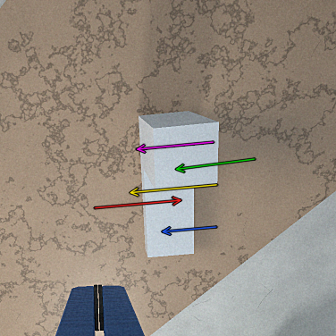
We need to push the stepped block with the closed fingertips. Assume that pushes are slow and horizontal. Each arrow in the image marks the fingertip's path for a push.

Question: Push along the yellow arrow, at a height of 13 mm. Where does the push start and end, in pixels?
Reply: From (216, 184) to (130, 192)

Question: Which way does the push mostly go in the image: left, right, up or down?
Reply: left

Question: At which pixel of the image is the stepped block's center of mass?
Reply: (171, 168)

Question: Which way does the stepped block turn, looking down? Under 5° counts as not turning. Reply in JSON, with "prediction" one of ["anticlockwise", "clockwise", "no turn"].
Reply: {"prediction": "clockwise"}
